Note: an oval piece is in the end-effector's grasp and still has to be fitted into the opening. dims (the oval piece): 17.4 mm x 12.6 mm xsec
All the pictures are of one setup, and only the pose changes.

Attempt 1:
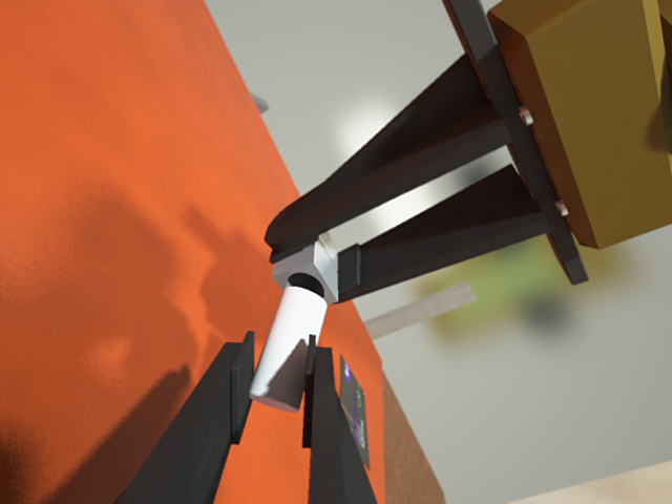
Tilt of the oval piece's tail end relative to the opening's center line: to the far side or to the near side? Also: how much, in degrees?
17° to the far side

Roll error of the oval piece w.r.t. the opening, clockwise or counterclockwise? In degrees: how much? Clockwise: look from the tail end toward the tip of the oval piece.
33° counterclockwise

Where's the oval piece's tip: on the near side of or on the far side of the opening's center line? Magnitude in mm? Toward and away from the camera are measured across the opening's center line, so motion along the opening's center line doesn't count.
0 mm

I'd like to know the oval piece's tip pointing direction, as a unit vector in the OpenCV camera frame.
[0.24, -0.81, 0.54]

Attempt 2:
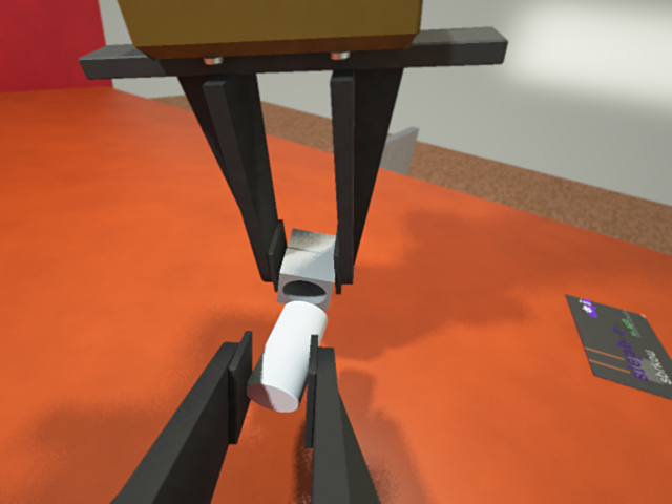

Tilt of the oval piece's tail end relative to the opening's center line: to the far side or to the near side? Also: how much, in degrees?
3° to the near side

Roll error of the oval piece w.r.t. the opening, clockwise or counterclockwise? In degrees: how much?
1° counterclockwise

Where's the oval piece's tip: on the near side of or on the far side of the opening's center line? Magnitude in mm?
0 mm

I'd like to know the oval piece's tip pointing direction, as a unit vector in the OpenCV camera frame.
[0.23, -0.54, 0.81]

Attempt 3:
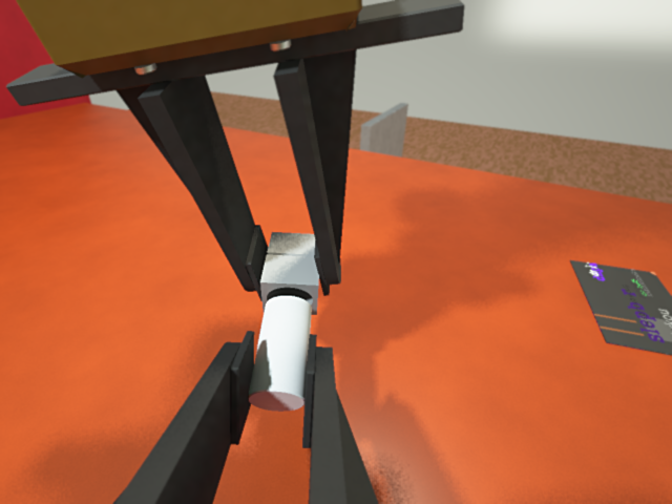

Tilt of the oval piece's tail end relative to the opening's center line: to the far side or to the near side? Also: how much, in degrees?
0°

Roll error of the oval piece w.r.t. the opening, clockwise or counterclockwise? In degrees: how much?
0°

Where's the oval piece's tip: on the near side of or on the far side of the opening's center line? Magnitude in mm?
0 mm

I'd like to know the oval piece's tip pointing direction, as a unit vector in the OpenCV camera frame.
[0.03, -0.65, 0.76]

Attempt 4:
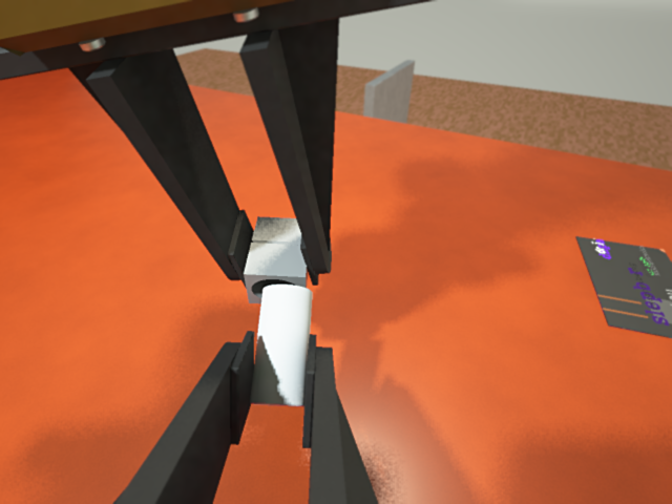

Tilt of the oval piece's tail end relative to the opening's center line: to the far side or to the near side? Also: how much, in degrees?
20° to the far side

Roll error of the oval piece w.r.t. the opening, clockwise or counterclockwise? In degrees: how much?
0°

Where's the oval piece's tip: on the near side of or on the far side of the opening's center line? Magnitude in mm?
4 mm to the near side

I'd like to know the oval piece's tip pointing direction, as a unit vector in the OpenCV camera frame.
[0.05, -0.91, 0.40]

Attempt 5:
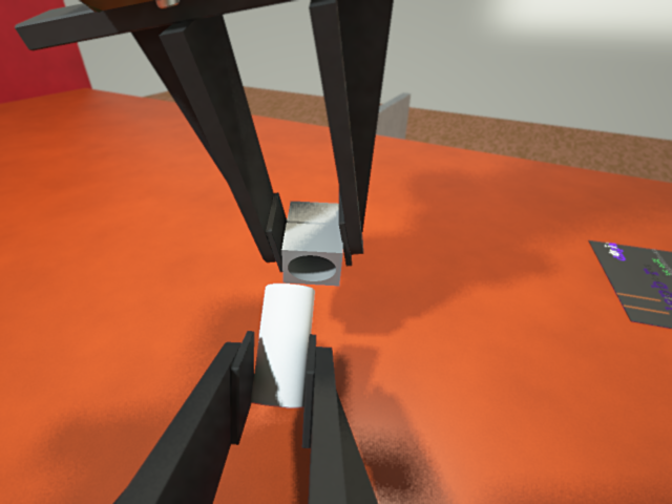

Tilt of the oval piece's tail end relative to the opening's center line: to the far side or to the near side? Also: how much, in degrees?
31° to the far side

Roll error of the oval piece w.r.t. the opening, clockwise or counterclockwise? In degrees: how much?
12° counterclockwise

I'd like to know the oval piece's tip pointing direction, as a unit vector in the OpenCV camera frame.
[0.08, -0.95, 0.30]

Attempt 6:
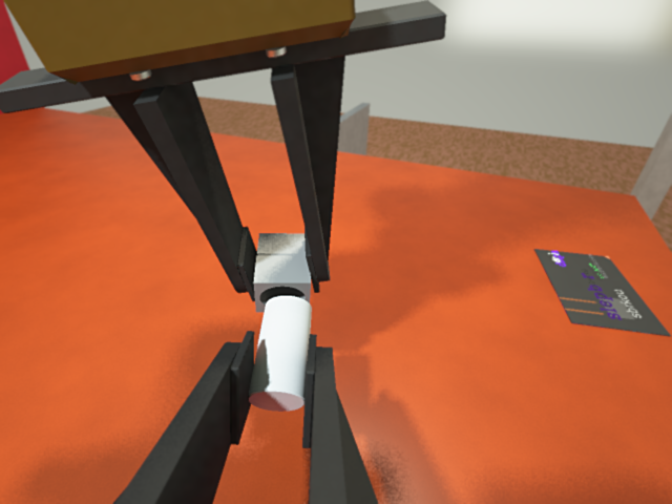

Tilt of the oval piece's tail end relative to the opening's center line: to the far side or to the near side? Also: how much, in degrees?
0°

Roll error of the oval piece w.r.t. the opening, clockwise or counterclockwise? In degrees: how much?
1° counterclockwise

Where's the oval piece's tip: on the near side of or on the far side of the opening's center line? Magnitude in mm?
2 mm to the near side

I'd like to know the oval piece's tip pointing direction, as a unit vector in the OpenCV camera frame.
[0.03, -0.65, 0.76]

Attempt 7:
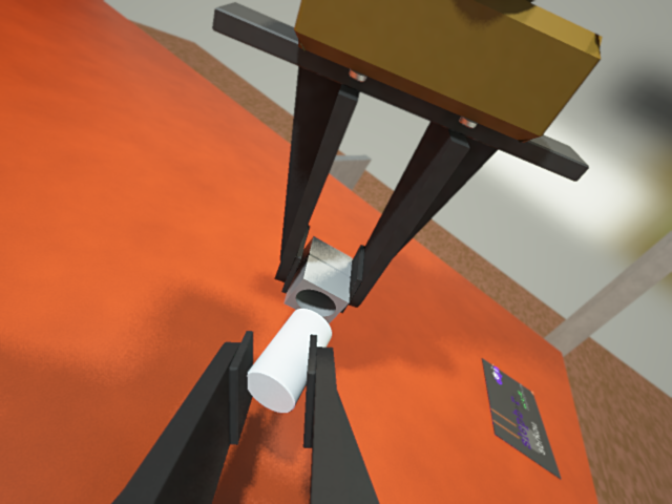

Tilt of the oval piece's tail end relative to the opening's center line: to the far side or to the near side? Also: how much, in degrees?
11° to the near side

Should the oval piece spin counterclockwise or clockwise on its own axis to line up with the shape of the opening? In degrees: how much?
2° clockwise

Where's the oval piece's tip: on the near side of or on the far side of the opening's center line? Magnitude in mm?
0 mm

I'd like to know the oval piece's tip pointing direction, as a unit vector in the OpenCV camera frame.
[0.31, -0.36, 0.88]

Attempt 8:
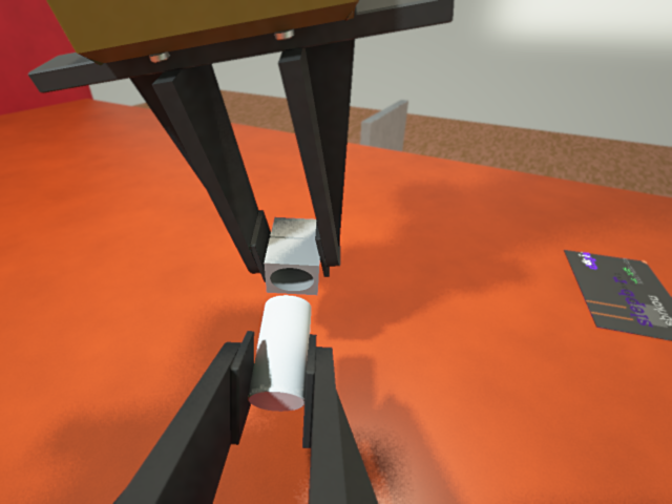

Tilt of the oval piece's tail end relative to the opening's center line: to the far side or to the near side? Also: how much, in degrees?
0°

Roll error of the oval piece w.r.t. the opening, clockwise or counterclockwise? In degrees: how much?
0°

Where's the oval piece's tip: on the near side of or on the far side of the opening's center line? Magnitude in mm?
0 mm

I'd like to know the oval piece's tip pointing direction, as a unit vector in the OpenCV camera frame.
[0.02, -0.65, 0.76]
